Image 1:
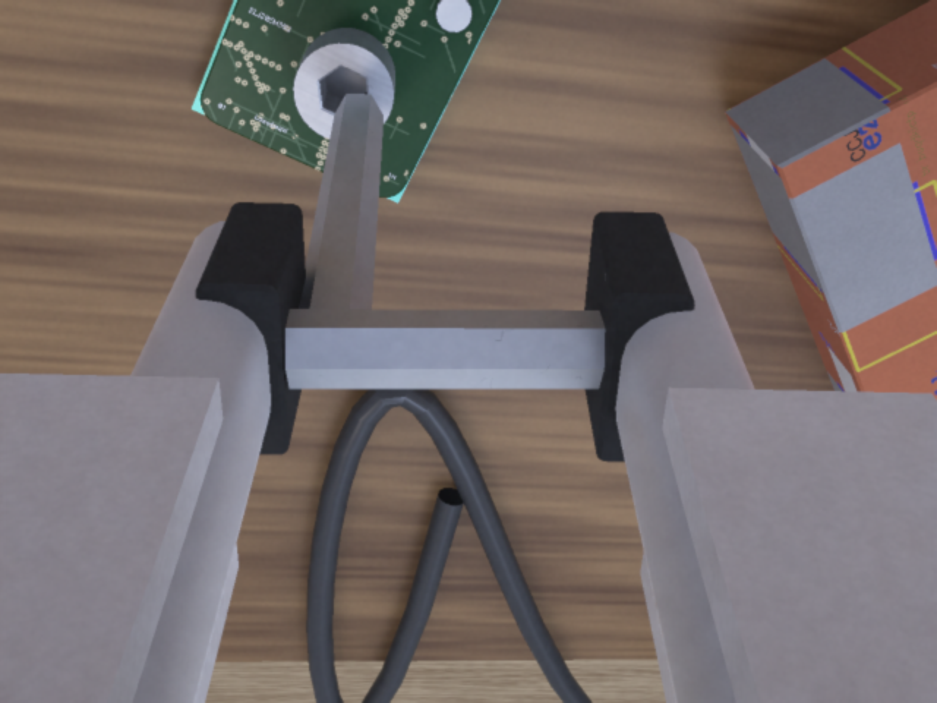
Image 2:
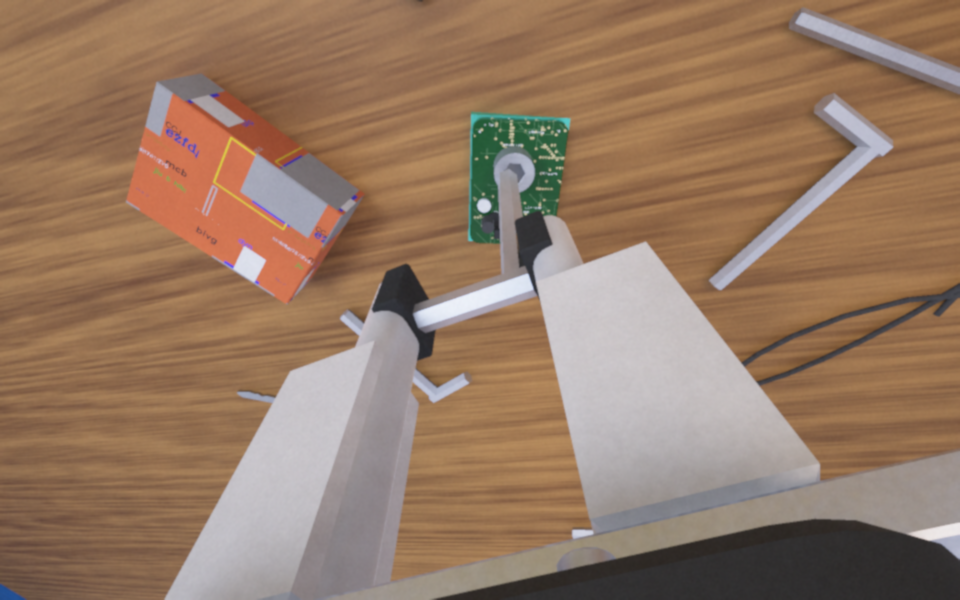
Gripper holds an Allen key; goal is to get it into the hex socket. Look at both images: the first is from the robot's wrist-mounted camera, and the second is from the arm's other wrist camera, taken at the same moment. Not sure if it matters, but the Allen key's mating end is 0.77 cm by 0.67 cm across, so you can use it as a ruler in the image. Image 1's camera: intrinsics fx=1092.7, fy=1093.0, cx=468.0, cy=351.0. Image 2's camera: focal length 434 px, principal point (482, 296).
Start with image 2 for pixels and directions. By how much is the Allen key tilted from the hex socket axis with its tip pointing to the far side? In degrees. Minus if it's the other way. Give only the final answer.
-1

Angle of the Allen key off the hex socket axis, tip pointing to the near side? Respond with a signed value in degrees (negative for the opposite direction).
1

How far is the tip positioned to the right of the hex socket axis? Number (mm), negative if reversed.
-3.0

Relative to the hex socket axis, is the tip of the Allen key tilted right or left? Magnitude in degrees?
Right, 1°

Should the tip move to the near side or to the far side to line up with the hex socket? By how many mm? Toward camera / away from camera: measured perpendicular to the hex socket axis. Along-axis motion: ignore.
Far side, 0.8 mm

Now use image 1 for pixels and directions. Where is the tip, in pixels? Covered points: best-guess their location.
(359, 114)

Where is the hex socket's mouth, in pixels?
(343, 93)

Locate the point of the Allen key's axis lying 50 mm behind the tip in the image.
(343, 242)

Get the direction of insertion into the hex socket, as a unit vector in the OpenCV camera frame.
[-0.03, -0.50, 0.87]

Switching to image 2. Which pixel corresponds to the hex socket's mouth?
(514, 173)

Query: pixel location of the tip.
(507, 178)

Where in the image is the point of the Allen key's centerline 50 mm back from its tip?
(512, 237)

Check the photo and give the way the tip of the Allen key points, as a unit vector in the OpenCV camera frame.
[0.02, -0.57, 0.82]

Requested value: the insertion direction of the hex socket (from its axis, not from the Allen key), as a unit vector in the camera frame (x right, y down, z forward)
[0.00, -0.56, 0.83]

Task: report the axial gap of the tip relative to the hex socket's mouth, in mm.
6.1 mm

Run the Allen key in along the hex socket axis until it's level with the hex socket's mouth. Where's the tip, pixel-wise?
(506, 173)

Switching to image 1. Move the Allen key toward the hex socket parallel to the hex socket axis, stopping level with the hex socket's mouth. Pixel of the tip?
(361, 102)

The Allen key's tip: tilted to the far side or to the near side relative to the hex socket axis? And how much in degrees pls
Far side, 1°
